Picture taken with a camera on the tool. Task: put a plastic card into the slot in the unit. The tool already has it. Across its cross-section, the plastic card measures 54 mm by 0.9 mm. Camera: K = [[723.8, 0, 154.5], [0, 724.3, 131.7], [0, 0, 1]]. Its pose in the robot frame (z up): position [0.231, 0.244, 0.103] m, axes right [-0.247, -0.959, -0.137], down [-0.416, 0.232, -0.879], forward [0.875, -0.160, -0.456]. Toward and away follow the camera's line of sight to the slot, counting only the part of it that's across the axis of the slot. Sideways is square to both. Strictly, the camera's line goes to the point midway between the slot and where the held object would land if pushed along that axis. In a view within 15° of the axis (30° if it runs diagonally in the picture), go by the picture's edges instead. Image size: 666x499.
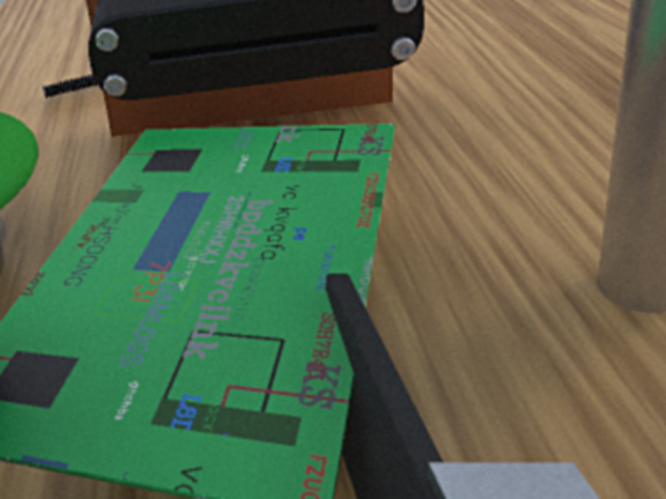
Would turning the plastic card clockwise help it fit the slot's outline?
Yes.

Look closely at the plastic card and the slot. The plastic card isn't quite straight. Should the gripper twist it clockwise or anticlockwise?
clockwise

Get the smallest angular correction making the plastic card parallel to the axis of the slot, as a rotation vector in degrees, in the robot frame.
[0, 0, 20]

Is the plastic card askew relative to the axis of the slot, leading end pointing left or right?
Right

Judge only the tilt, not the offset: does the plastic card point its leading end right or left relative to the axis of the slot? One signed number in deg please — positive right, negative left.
20

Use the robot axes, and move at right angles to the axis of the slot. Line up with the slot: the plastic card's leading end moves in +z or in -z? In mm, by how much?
7.7 mm +z

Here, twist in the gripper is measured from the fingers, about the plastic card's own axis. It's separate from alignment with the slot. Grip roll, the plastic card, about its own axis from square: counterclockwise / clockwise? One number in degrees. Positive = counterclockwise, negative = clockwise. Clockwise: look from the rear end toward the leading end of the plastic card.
13

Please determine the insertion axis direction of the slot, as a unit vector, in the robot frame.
[0.97, -0.25, 0.00]

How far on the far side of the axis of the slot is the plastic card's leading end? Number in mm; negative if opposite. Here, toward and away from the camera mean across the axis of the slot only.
6.6

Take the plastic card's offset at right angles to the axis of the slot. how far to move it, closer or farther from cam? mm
closer, 6.6 mm

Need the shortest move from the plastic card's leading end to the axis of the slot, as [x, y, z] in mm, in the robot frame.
[-1.1, -4.2, 7.7]
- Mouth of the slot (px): (261, 44)
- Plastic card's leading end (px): (261, 128)
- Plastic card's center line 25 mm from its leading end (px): (231, 192)
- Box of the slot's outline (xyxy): [150, 25, 374, 61]
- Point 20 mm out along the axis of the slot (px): (273, 76)
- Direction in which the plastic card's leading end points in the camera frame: [0.35, -0.48, 0.81]
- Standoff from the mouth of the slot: 28.8 mm
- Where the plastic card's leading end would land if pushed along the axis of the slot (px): (246, 75)
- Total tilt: 20 degrees
